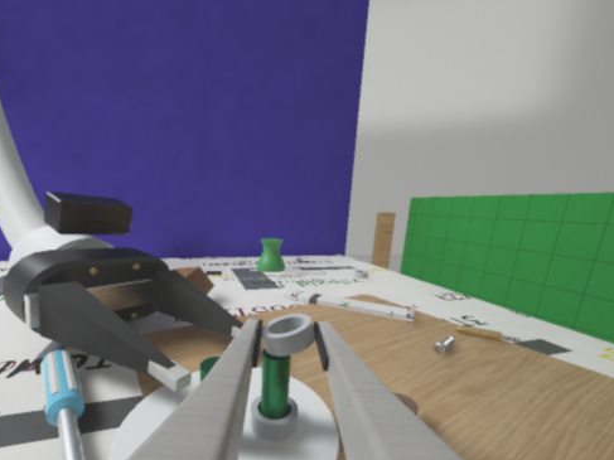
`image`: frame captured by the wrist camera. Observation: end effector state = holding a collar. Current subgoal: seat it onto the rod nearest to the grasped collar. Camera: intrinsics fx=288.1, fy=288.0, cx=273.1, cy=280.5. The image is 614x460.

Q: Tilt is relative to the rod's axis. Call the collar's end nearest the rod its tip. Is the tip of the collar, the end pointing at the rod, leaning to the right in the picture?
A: Yes
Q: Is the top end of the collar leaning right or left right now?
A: Left
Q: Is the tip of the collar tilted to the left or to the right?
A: The tip is tilted to the right.
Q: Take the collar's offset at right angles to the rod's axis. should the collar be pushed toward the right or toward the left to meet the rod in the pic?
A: toward the left
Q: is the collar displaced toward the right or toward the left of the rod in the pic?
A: toward the right
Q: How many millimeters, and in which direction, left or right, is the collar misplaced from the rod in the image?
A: 6 mm, right
